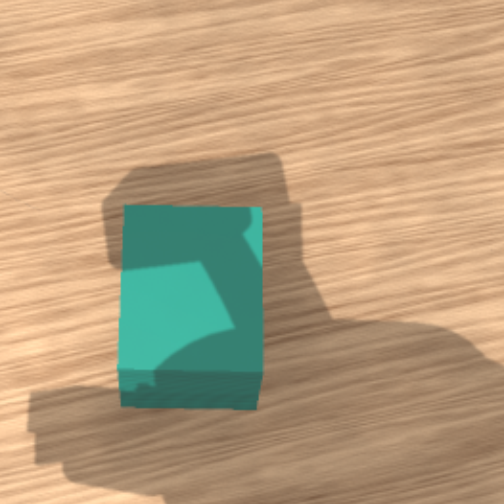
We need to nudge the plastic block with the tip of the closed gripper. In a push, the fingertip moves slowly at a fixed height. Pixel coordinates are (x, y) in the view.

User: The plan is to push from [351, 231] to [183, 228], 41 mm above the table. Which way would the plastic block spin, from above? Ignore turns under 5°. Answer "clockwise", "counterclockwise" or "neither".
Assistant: counterclockwise
